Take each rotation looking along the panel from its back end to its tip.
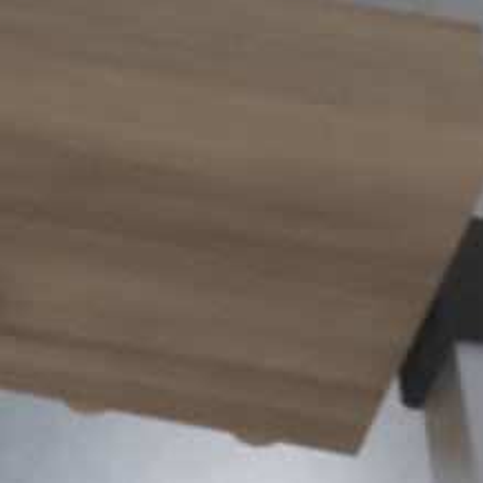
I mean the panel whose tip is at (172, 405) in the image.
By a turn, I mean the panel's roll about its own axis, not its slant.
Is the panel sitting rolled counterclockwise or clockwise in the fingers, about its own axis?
clockwise

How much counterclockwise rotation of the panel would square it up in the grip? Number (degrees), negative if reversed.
3
